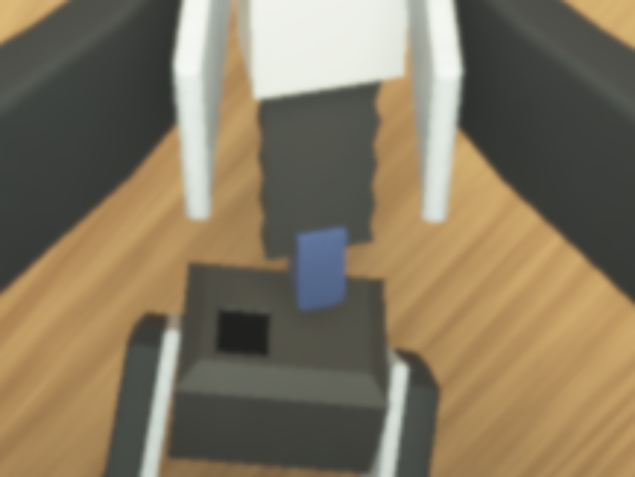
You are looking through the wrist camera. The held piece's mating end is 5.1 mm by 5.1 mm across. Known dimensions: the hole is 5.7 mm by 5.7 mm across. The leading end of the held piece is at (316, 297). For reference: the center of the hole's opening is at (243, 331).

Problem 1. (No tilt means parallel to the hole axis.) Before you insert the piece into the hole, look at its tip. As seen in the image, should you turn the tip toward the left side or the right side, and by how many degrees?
The left side, 6.9 degrees

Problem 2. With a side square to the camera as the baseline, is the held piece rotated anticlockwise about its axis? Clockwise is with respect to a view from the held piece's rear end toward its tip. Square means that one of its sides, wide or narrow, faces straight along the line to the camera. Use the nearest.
yes

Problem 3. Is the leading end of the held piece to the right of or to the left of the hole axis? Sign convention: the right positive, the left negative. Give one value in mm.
7.4

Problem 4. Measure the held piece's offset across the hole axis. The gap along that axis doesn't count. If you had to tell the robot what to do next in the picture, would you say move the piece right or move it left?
I'd say move it left.

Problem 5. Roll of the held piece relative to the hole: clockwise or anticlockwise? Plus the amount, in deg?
anticlockwise, 13.4°

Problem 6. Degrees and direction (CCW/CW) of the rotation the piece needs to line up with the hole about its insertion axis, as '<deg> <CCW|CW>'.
13.4 CW

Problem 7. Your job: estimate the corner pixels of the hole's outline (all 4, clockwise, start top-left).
(219, 307), (269, 312), (267, 355), (216, 351)

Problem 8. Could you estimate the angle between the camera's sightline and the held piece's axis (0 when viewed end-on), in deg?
37.8°

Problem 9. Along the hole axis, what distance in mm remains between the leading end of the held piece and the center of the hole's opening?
8.0 mm

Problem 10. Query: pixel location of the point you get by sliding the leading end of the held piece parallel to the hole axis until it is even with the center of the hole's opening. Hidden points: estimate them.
(307, 340)
